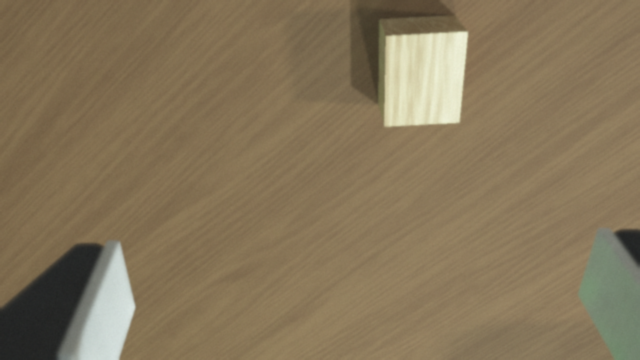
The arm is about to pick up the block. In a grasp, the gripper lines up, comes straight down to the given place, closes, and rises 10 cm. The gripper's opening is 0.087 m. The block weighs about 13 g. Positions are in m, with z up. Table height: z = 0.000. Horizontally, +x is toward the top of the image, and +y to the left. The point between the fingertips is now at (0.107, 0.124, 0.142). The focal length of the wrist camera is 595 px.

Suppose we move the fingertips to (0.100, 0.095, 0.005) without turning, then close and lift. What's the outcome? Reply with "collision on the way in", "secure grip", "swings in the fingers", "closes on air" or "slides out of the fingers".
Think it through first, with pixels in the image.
Open fingertips: (289, 51) and (510, 47)
Their height above the table: 0.005 m
Way in: clear.
The fingers overlap it by 0.015 m from their tips.
Width at the pads: 0.029 m
Once gripped, the pads press on it head-on.
Weight: about 13 g
Center of mass: (419, 71), 0.007 m horizontally from the middle of where it's gripped
The pads can hold that.
Answer: secure grip

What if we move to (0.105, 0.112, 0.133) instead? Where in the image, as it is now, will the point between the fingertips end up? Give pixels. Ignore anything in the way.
(413, 243)

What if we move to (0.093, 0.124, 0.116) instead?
(347, 242)

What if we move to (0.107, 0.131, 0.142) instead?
(326, 268)

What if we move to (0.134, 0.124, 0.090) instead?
(343, 40)
